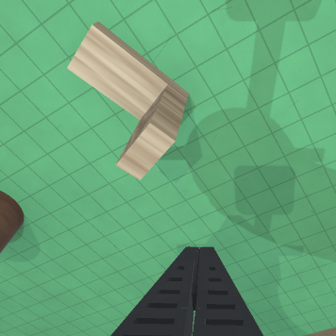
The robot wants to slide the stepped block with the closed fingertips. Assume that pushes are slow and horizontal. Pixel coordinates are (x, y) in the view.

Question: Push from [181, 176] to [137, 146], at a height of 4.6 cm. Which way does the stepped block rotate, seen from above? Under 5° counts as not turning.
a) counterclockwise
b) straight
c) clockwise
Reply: c
